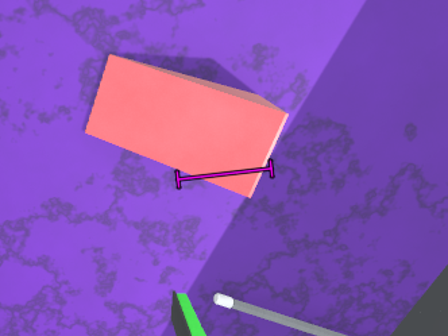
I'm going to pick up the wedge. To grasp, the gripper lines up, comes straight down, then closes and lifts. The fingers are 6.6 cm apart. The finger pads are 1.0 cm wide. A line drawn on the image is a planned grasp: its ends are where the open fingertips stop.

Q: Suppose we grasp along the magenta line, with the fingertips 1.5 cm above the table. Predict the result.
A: It slips out as the fingers close.
